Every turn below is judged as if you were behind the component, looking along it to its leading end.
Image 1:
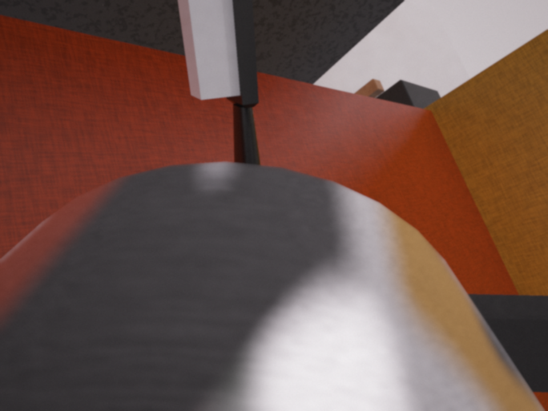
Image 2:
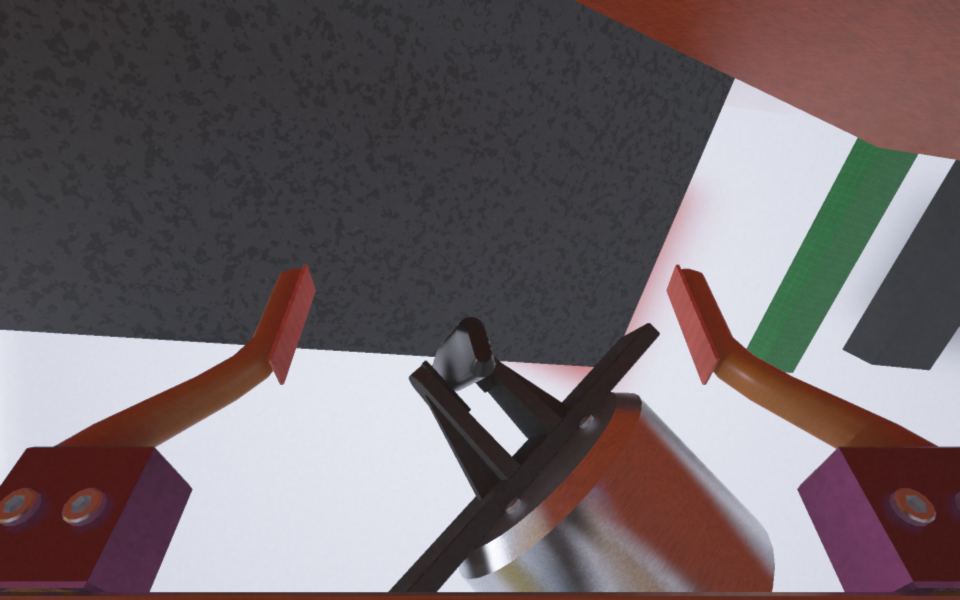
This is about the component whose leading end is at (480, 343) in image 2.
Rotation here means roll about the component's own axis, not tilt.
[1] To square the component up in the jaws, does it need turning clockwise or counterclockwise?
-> clockwise
